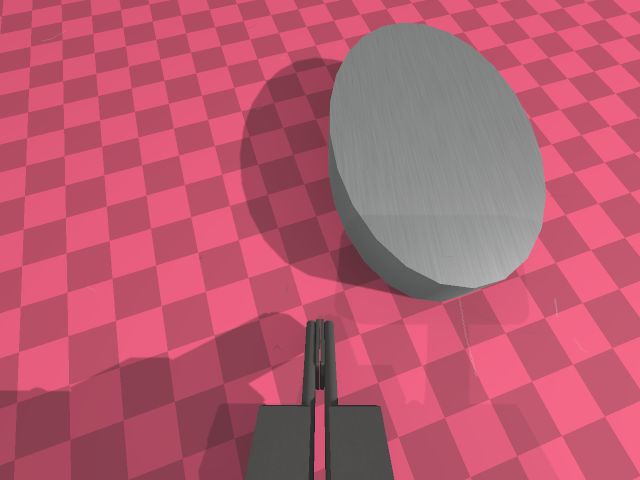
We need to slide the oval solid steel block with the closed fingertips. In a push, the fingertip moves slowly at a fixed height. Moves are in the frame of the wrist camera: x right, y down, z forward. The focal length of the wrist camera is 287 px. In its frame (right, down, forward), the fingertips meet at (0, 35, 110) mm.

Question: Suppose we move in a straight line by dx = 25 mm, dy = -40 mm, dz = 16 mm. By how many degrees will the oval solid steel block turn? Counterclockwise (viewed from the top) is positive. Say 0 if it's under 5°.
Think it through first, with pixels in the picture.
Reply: The push goes from (320, 331) to (377, 228).
In the picture, it goes mostly up.
The center of mass is at (420, 150). Projected to the push's height, it's at (415, 160).
The push's line passes through the center of mass.
Pushing up, through the center of mass, slides it with almost no turn.
Answer: 0
